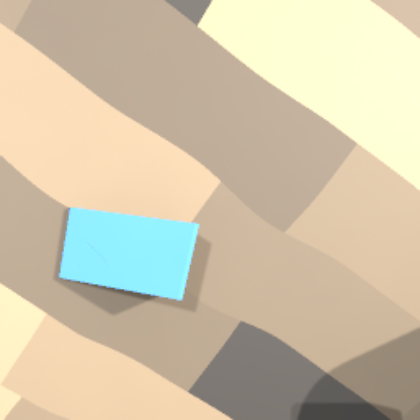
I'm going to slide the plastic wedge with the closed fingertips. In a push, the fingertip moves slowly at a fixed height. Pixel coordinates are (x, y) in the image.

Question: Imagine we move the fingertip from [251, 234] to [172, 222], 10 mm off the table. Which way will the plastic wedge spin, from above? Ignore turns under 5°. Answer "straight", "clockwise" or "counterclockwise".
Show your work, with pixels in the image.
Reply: In the image, it goes mostly left.
The center of mass is at [138, 254].
The push's line passes above the center of mass.
Pushing left, above the center of mass, turns it counterclockwise.
Answer: counterclockwise
